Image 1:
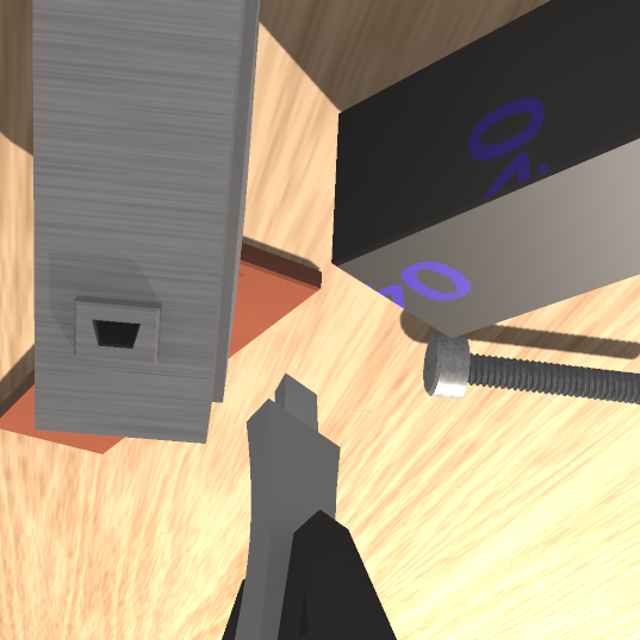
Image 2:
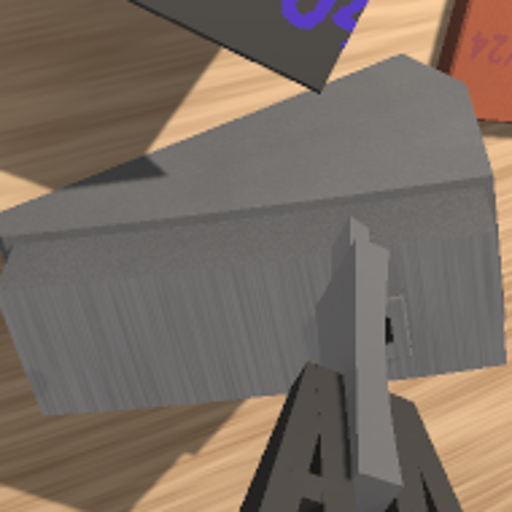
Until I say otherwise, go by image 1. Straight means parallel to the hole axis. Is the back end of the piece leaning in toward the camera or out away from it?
toward
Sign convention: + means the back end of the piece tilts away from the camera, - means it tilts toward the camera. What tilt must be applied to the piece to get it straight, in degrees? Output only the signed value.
+2
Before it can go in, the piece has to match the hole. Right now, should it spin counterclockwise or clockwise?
counterclockwise
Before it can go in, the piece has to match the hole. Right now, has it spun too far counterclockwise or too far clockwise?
clockwise
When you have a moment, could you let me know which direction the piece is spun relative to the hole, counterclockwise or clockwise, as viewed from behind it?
Clockwise
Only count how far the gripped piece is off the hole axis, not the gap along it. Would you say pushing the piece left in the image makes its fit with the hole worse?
No
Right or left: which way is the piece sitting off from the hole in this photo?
right
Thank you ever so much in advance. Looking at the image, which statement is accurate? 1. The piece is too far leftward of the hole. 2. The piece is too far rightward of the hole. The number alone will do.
2
